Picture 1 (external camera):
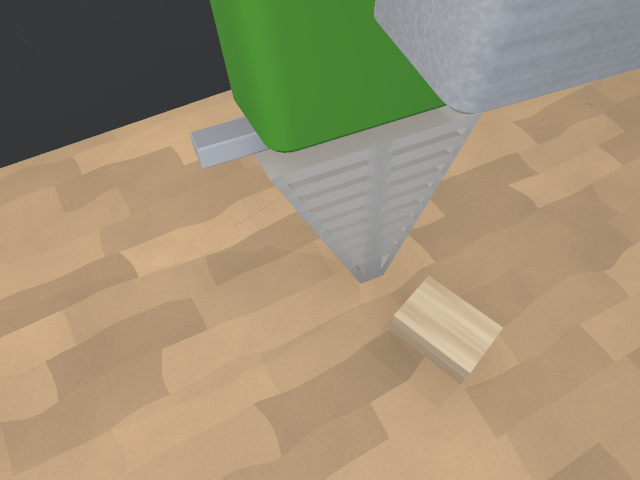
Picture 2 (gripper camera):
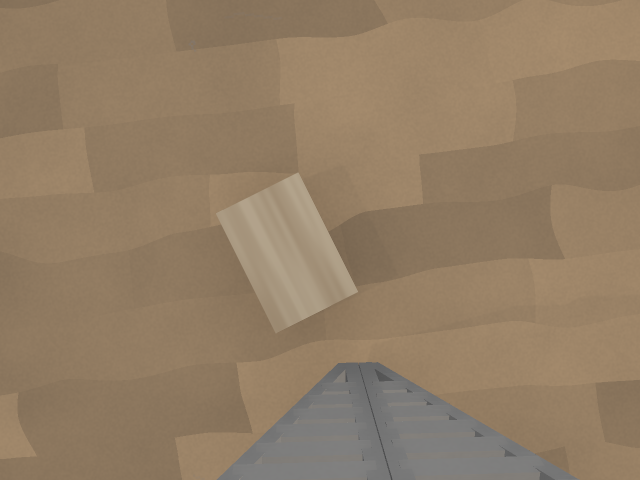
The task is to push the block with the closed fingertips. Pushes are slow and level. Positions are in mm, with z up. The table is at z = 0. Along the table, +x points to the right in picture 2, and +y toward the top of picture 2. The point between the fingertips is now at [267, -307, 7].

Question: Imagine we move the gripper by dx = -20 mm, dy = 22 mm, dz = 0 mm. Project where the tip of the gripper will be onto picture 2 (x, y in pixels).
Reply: [272, 296]

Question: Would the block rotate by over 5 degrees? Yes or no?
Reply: Yes
